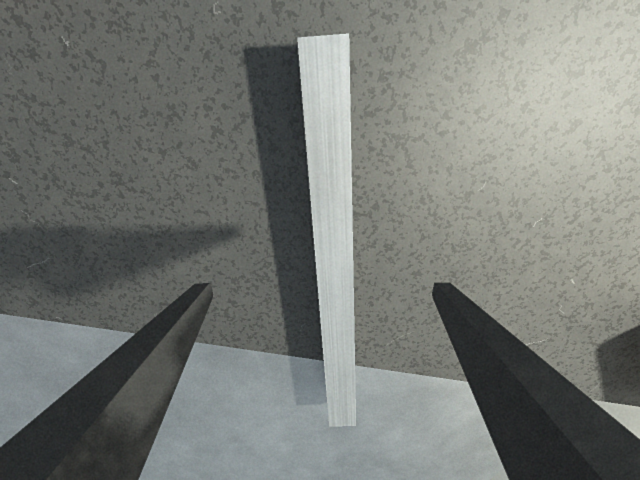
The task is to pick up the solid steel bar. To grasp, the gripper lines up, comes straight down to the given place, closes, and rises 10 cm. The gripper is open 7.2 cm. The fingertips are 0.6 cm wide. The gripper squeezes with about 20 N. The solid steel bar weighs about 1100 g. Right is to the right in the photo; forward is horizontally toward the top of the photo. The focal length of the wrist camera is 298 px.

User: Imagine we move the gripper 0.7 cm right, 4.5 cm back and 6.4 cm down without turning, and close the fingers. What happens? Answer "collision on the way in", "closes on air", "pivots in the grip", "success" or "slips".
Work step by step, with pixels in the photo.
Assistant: Open fingertips: (272, 288) and (395, 288)
Their height above the table: 2.2 cm
Way in: clear.
The fingers overlap it by 0.6 cm from their tips.
Width at the pads: 2.0 cm
Once gripped, the pads press on it head-on.
Weight: about 1100 g
Center of mass: (335, 278), 0.1 cm horizontally from the middle of where it's gripped
The pads can hold that.
Answer: success

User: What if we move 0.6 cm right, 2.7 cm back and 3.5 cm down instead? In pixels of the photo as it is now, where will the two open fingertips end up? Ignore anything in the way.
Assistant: (258, 293) and (411, 293)

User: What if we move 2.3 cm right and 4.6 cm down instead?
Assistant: (293, 231) and (449, 230)

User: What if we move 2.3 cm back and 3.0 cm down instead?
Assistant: (242, 291) and (402, 291)

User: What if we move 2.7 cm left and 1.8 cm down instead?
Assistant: (157, 261) and (346, 261)
